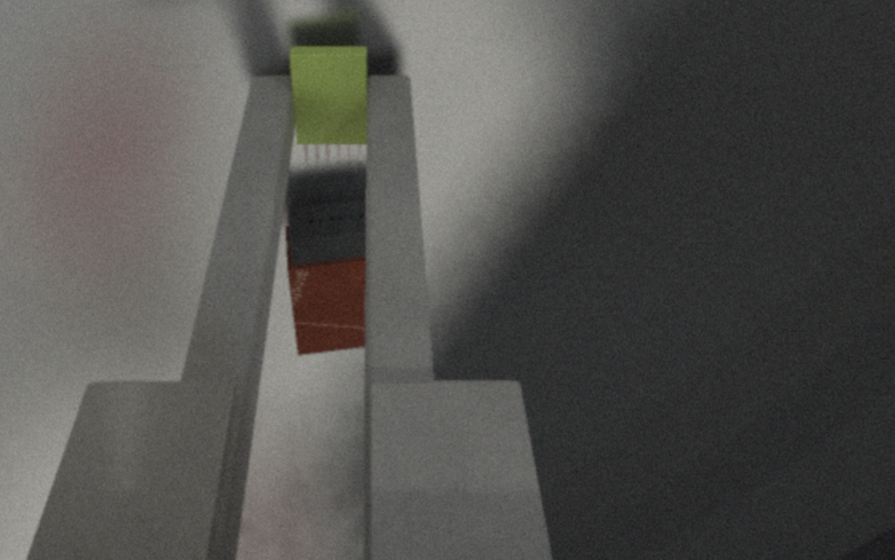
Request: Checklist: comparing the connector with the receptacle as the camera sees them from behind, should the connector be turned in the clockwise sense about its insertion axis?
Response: No

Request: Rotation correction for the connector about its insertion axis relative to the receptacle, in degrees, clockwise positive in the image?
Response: -8

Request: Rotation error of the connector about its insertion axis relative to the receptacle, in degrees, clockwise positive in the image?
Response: +8
